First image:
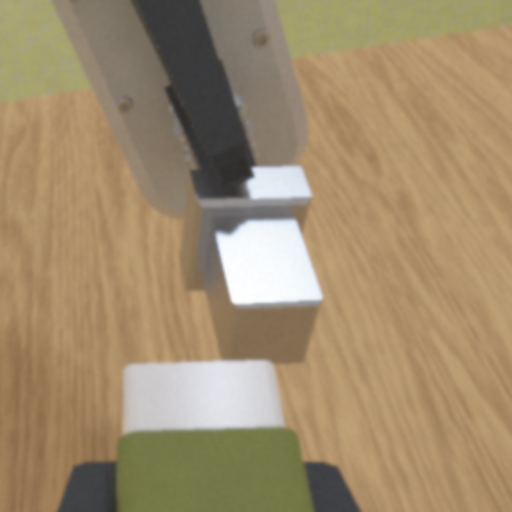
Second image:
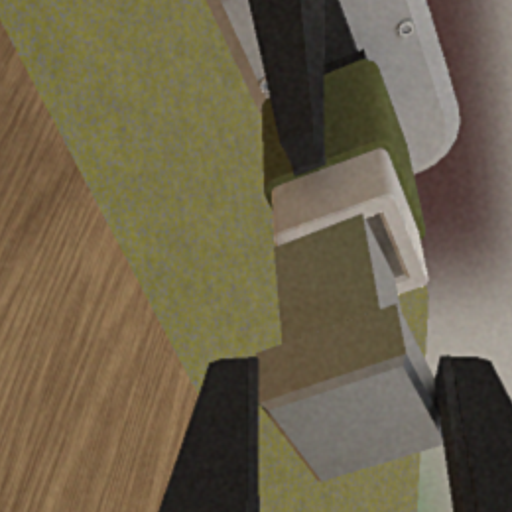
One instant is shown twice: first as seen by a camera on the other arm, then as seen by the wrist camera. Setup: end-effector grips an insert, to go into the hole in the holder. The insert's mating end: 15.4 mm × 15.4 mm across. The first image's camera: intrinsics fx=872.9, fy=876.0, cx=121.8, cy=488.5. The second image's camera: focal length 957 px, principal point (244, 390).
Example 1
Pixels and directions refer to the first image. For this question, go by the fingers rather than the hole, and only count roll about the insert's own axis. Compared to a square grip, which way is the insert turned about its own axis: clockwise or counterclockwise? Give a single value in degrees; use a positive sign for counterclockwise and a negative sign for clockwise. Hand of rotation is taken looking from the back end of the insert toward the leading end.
+24.9
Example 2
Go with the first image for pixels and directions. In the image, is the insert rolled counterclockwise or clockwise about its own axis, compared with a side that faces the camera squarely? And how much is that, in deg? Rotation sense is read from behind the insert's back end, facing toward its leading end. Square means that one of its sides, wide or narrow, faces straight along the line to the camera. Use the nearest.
20.9° counterclockwise
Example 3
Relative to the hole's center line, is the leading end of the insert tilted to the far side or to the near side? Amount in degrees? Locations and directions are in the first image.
1.3° to the far side
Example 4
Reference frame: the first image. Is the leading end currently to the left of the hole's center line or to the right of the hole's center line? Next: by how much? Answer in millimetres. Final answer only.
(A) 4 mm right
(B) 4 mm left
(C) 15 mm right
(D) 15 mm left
C
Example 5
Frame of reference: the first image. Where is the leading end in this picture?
(271, 337)
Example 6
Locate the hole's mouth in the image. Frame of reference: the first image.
(193, 411)
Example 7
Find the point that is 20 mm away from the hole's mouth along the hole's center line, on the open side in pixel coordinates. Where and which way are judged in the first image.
(184, 328)
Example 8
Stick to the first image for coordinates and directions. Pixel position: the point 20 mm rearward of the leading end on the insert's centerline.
(250, 263)
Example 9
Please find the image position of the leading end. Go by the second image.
(334, 259)
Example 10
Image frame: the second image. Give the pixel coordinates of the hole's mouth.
(352, 261)
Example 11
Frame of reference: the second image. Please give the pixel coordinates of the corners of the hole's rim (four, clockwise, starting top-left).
(298, 244), (379, 216), (405, 277), (327, 302)
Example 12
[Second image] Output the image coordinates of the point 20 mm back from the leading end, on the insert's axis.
(347, 347)
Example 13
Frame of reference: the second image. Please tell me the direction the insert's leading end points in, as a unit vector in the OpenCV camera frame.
[-0.04, -0.76, 0.64]
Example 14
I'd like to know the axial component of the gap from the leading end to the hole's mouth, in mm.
17
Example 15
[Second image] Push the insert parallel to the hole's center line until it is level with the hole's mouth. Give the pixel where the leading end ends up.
(328, 199)
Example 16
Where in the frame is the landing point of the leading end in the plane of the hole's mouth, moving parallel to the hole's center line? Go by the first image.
(285, 406)
